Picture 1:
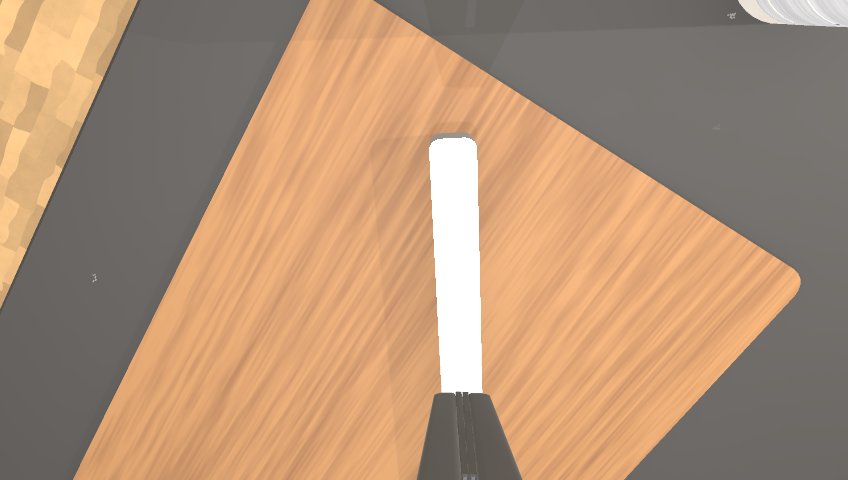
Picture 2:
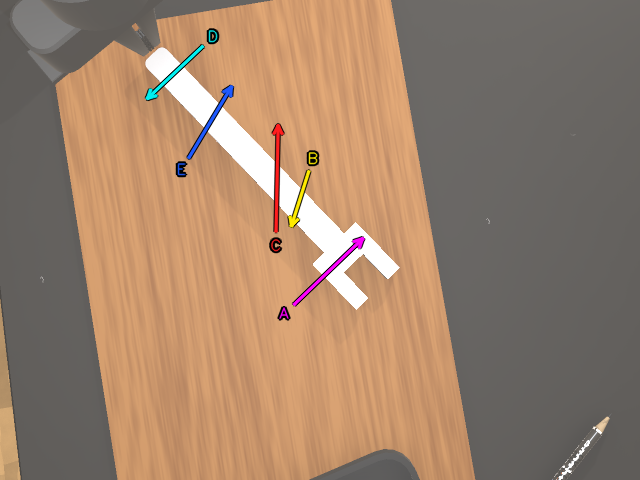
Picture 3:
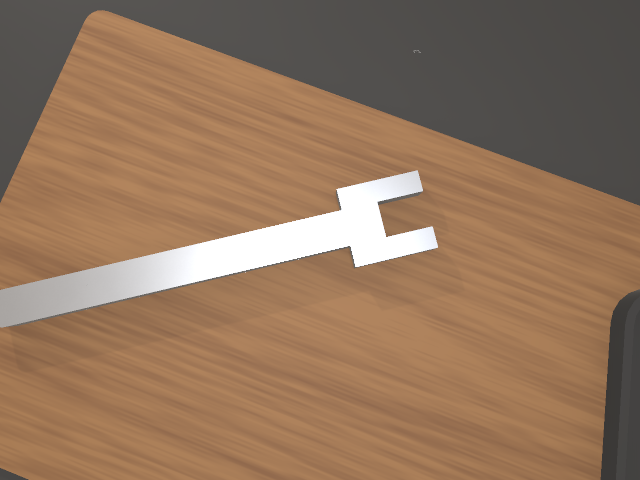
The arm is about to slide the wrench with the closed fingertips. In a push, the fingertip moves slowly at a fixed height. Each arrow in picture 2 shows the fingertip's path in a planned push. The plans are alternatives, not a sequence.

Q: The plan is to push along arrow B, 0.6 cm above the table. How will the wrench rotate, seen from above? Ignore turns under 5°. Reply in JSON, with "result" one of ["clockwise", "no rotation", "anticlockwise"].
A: {"result": "clockwise"}

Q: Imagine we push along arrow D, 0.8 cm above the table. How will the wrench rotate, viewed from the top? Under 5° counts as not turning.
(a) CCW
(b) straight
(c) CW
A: a

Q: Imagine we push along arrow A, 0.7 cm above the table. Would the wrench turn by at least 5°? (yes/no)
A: yes
